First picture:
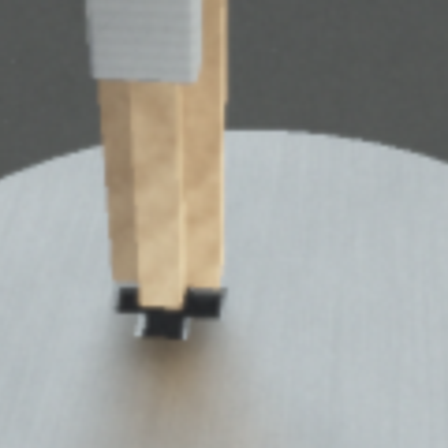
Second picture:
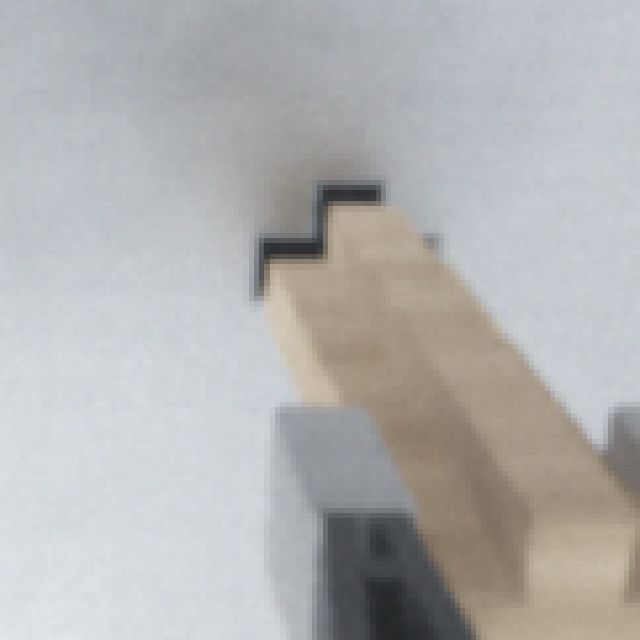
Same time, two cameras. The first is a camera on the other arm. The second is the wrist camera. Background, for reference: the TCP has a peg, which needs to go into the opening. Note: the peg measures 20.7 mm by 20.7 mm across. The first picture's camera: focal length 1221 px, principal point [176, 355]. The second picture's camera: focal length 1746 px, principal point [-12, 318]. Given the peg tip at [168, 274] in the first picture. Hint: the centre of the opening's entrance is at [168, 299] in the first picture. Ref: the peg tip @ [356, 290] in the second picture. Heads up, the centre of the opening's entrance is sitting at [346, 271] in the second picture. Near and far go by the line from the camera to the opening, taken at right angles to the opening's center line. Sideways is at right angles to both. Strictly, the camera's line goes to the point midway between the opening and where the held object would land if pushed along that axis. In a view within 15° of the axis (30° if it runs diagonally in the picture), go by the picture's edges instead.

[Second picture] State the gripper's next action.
It's lined up and straight, so push it straight in.

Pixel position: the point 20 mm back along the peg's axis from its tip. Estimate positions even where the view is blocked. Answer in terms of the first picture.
[165, 189]

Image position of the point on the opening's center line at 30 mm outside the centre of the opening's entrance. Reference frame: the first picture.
[164, 173]

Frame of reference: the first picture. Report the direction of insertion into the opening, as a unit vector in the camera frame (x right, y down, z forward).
[0.02, 0.73, 0.68]

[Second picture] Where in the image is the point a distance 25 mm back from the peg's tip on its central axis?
[405, 371]

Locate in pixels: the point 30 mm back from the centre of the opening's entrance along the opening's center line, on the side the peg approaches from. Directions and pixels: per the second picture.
[402, 365]

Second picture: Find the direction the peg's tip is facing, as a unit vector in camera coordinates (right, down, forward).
[-0.01, -0.35, 0.94]

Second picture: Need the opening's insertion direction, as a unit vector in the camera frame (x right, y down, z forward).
[0.00, -0.35, 0.94]

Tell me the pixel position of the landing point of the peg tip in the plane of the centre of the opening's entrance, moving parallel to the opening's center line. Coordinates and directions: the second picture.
[345, 272]

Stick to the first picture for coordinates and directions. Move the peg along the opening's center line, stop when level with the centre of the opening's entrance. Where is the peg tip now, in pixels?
[168, 299]
